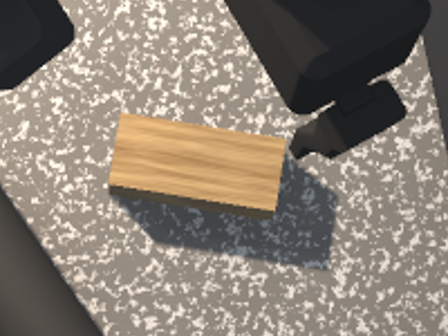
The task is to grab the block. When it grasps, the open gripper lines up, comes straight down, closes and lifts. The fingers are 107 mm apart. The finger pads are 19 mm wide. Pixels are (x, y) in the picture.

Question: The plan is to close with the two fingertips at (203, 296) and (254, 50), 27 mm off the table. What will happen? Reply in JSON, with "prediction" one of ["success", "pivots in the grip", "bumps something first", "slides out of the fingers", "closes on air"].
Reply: {"prediction": "closes on air"}
